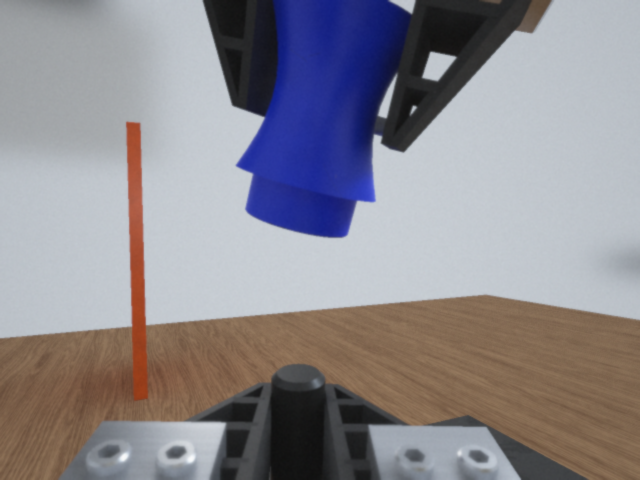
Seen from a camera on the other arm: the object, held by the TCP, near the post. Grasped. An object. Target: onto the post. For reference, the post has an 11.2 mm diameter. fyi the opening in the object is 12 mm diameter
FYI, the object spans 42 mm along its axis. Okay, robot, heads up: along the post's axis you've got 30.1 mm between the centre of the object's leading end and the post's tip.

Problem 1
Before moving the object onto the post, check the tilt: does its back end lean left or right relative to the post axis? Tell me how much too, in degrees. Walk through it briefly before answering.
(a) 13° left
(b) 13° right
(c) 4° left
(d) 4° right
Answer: Leading end at (296, 221)
30 mm back along its center line: (332, 79)
If it were straight, that would be at (299, 76)
The difference has a component of 32.8 px right
At about 4.92 px/mm, that's 32.8 / 4.92 = 6.7 mm
Its back end leans asin(6.7 / 30) = 13° that way, so its leading end points left
Final answer: b

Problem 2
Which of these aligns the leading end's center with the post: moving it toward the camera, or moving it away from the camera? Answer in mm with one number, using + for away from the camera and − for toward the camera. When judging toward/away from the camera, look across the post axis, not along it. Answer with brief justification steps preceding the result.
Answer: Leading end at (296, 221), post at (298, 372)
Gap along the axis ≈ 30.1 mm
Pushed straight on, it lands at (294, 354)
Its miss has a component of 18.5 px away from the camera
Scale that way ≈ 1.95 px/mm
Offset = 18.5 / 1.95 = 9.5 mm
Final answer: -9.5

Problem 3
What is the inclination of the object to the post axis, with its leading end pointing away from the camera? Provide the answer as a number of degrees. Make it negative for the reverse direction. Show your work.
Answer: If it were straight, the object would be seen about 85° from end-on
It's seen about 80° from end-on
Its back end leans 85 - 80 = 5° toward the camera, so its leading end points away from the camera
Final answer: 5
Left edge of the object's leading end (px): (245, 209)
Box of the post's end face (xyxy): [277, 363, 319, 382]
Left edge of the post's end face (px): (277, 372)
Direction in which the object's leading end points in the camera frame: [-0.25, 0.94, 0.22]
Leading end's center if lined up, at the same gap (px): (301, 226)
